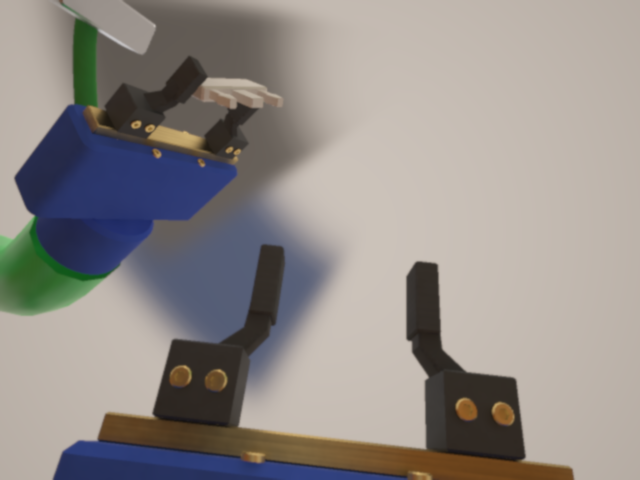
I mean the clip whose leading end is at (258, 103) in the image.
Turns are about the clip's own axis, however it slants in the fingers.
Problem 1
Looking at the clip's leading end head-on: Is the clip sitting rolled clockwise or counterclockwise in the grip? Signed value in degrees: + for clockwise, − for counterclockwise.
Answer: -19
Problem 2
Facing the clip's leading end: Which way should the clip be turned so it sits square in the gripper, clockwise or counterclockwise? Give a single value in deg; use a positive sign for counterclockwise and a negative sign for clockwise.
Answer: -19
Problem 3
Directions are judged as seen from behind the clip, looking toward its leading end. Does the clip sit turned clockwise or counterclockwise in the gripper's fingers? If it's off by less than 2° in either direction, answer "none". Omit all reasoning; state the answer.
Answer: clockwise
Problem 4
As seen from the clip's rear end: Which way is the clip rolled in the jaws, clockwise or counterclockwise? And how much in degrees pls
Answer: 19° clockwise
